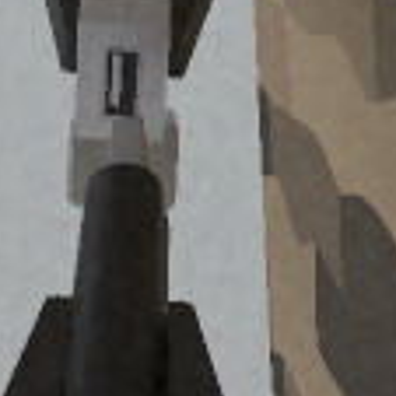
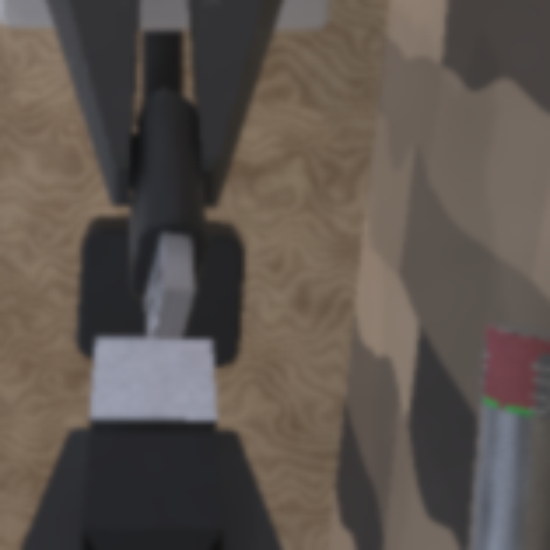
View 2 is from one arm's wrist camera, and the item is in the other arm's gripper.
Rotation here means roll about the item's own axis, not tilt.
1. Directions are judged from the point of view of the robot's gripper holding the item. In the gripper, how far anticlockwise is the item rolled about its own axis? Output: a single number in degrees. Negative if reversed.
11

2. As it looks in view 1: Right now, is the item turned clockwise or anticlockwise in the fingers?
Anticlockwise

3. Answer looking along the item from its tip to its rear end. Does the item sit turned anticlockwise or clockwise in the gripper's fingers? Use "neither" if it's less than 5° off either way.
Clockwise

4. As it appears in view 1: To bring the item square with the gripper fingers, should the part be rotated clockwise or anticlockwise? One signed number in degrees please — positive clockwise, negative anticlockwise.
11
